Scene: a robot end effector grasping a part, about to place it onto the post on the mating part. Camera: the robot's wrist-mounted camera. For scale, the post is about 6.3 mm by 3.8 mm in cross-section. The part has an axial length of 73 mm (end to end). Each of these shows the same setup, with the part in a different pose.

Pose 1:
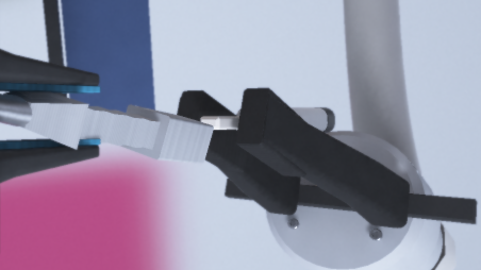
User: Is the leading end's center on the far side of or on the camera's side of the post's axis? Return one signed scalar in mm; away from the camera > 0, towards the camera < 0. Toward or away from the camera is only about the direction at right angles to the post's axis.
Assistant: 0
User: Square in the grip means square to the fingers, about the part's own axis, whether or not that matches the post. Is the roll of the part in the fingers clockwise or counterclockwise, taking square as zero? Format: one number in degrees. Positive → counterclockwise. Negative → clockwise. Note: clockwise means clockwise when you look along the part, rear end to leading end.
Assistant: -14
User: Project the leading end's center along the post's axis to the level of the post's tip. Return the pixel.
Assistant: [209, 137]
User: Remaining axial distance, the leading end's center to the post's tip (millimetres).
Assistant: 11 mm

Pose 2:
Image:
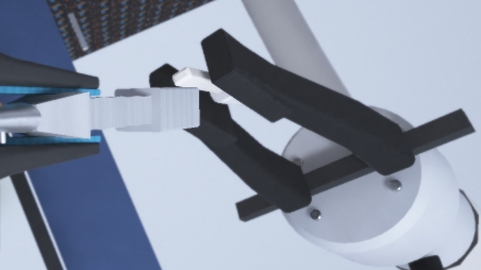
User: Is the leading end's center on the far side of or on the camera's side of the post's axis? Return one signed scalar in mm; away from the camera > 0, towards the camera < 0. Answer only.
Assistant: -7
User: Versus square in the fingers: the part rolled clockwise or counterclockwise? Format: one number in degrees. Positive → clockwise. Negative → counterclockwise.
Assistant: 0
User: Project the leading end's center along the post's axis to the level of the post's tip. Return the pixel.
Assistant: [195, 109]
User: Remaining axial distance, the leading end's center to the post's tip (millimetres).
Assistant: 10 mm

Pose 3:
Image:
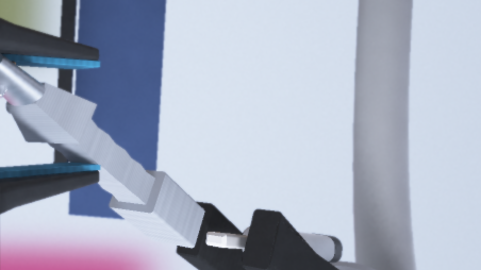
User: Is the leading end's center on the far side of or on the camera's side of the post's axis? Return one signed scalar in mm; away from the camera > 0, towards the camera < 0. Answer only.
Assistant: 3
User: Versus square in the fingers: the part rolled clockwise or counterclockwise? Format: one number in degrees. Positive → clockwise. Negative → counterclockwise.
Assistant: 0
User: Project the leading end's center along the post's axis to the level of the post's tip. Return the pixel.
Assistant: [206, 228]
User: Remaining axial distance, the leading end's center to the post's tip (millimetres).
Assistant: 15 mm

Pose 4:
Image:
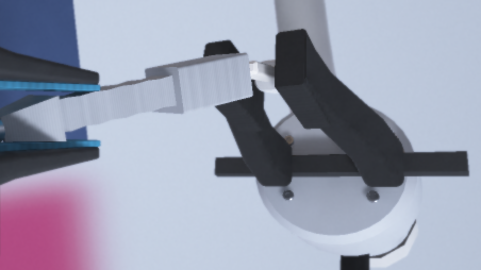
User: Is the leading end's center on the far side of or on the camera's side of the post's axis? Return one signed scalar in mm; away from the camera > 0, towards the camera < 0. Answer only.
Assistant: -2
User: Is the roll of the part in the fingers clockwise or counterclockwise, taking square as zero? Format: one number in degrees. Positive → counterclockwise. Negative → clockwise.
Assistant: -3
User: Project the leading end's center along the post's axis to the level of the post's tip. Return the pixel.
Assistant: [250, 78]
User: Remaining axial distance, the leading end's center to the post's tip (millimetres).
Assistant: 15 mm
